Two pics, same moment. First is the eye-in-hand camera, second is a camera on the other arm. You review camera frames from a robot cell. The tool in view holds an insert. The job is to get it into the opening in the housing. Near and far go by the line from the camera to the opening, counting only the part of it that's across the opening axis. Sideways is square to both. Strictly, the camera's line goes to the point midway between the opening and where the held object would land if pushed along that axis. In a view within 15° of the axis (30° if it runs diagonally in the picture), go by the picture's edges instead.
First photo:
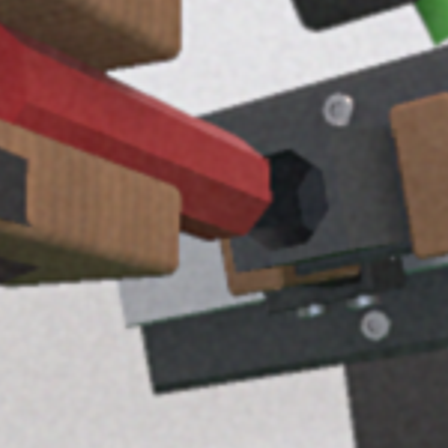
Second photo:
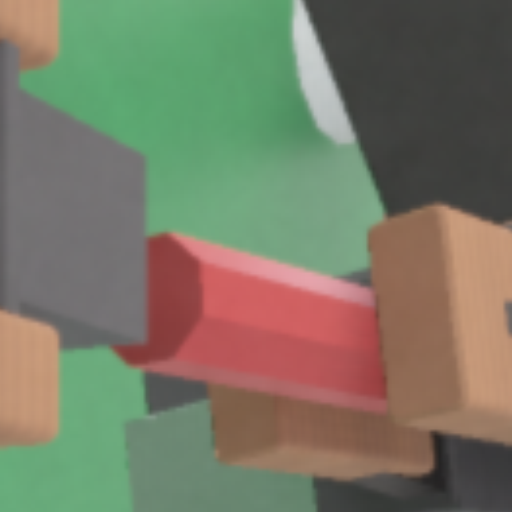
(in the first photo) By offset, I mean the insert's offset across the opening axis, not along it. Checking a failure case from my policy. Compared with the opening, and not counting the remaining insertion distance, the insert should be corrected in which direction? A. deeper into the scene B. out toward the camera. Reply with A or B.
B

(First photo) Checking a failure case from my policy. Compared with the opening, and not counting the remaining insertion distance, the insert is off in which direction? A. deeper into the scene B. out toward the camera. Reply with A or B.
A

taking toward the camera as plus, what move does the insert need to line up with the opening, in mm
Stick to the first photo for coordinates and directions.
+1.4 mm

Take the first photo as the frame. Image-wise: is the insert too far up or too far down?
Too far up

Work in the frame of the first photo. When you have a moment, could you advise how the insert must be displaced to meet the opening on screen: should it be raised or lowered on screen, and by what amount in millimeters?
Lowered, 1.2 mm

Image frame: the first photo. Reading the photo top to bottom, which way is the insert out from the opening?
Toward the top

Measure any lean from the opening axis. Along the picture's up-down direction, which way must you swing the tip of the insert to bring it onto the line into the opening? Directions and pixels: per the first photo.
Upward

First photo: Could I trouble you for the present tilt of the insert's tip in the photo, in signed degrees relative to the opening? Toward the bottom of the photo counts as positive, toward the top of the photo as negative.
+10°

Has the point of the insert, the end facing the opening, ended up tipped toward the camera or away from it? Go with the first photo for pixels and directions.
Toward the camera

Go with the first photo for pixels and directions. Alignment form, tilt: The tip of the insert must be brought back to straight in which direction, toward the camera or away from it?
The tip must be brought back 2° away from the camera.
